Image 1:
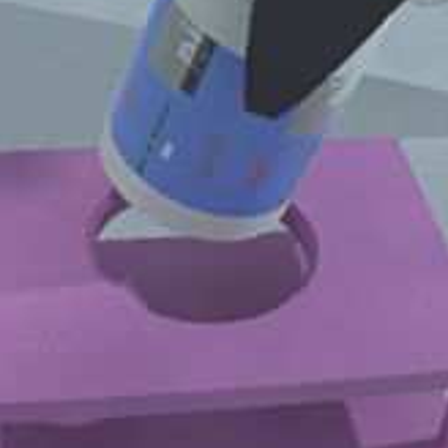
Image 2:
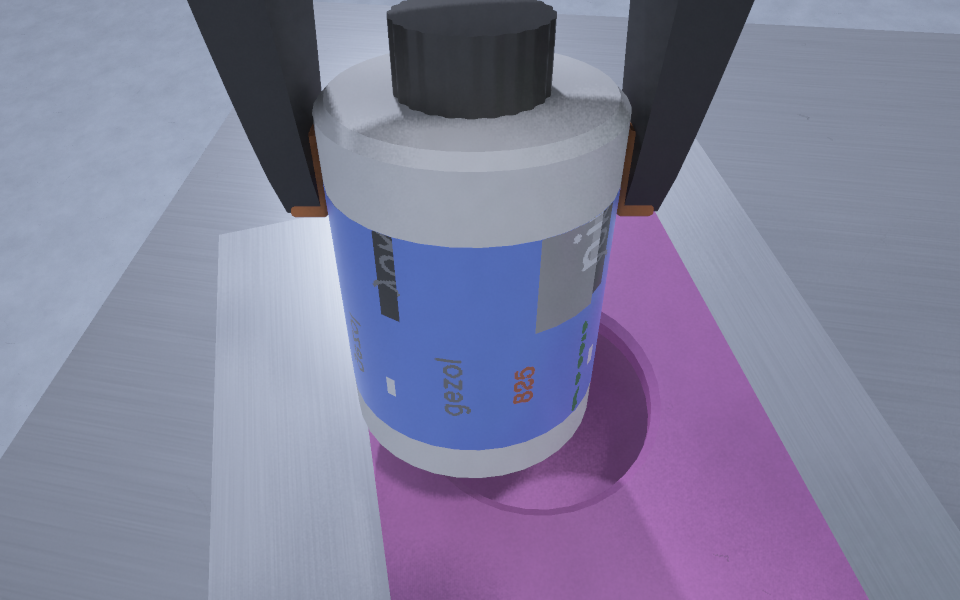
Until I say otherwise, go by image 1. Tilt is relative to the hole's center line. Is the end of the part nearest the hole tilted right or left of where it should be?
left
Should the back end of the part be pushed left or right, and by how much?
Left, 16°
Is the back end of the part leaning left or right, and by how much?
Right, 16°
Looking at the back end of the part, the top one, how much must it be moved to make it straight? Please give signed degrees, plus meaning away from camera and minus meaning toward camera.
+3°
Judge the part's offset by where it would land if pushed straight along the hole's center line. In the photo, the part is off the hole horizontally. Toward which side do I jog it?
The right side
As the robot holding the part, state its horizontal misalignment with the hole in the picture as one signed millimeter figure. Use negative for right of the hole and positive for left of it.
+4.4 mm
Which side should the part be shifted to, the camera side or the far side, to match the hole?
The camera side, 15.0 mm.
